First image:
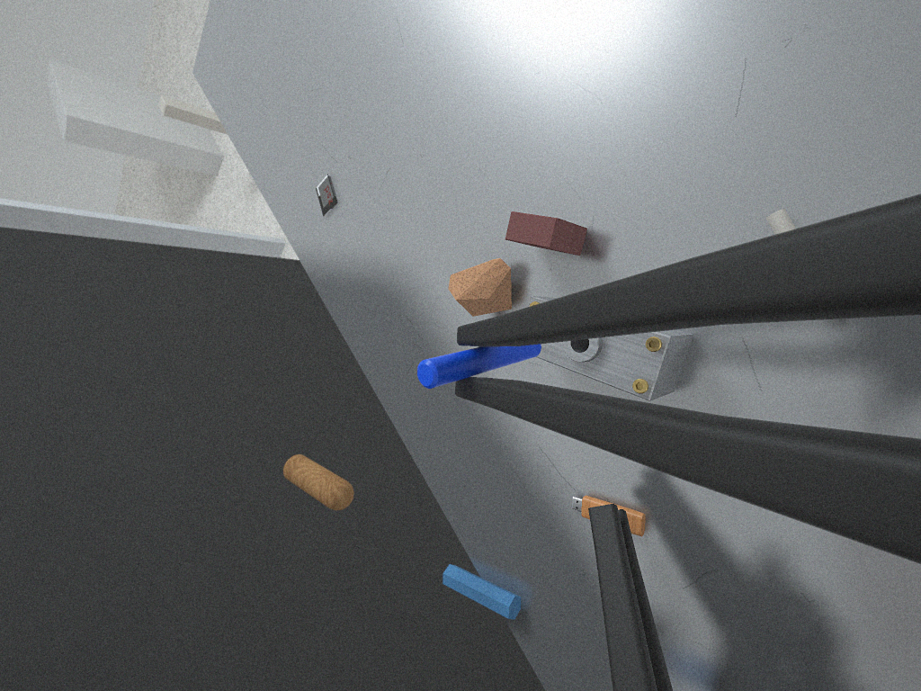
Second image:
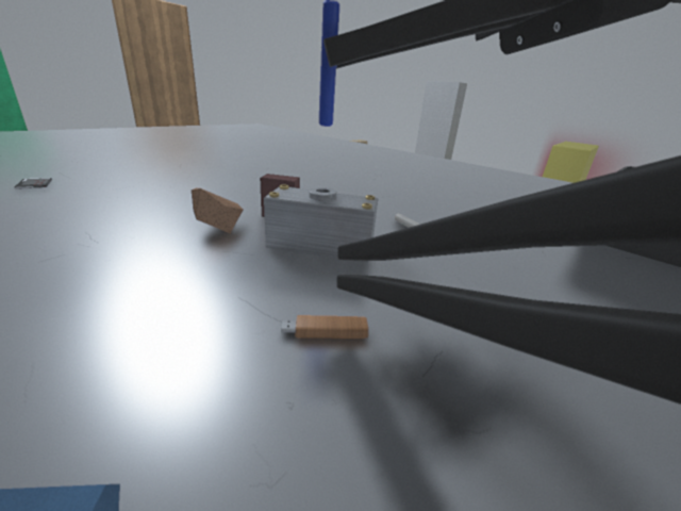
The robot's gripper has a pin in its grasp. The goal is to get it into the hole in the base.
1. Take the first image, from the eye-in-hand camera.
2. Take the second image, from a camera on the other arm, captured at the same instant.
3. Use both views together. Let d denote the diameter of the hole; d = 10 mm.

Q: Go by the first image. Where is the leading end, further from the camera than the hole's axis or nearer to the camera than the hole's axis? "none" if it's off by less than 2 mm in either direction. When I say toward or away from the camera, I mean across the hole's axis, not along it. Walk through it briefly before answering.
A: The first image: leading end at (532, 346), hole at (579, 342)
The second image: leading end at (325, 125), hole at (323, 190)
Let g be the gap along the axis, d the offset away from the first image's camera, and s the offset downward in the first image
s ≈ -0.1 mm
In the first image it looks 19.3 mm out along the axis: 0.44 g + 0.9 d = 19.3
In the second image it looks 41.5 mm out along the axis: 0.96 g - 0.04 d - 0.27 s = 41.5
Solving: g = 43.2 mm, d = 0.3 mm
Answer: none

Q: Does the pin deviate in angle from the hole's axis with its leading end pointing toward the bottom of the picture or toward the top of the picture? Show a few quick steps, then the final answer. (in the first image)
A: Leading end at (532, 346)
50 mm back along its center line: (454, 366)
If it were straight, that would be at (454, 352)
The difference has a component of 15.0 px toward the bottom of the picture
At about 2.93 px/mm, that's 15.0 / 2.93 = 5.1 mm
Its rear end leans asin(5.1 / 50) = 6° that way, so its leading end points toward the top of the picture
Answer: Up

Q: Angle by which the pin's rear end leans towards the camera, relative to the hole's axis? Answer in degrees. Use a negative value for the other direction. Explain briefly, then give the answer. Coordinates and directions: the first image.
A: Leading end at (532, 346)
50 mm back along its center line: (454, 366)
If it were straight, that would be at (454, 352)
The difference has a component of 1.4 px further from the camera
At about 2.17 px/mm, that's 1.4 / 2.17 = 0.6 mm
Its rear end leans asin(0.6 / 50) = 1° that way, so its leading end points nearer to the camera
Answer: -1
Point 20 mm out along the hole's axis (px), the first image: (559, 344)
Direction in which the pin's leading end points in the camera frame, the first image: [0.66, -0.14, 0.74]
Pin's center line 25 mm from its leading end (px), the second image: (327, 82)
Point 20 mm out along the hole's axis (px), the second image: (324, 161)
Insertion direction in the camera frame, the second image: [-0.07, 0.89, 0.45]
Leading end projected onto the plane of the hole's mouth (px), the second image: (322, 190)
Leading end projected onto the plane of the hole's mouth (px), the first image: (579, 342)
